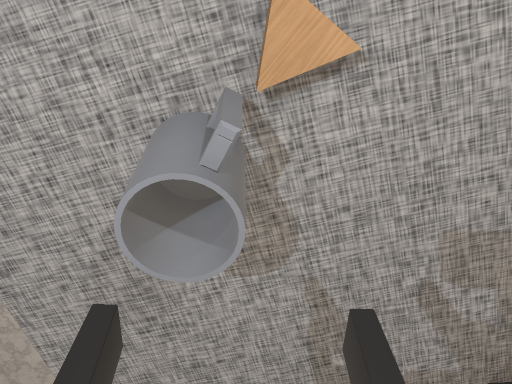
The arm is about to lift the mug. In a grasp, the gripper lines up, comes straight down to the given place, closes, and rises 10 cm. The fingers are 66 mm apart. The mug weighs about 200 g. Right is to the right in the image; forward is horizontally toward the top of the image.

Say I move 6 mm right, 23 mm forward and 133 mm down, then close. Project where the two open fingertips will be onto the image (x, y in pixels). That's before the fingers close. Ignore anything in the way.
(187, 105) and (312, 110)

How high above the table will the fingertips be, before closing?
73 mm

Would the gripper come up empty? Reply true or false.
true

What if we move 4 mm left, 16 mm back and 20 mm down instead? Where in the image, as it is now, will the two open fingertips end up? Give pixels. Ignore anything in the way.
(128, 316) and (317, 319)

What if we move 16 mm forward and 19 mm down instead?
(127, 243) and (339, 248)
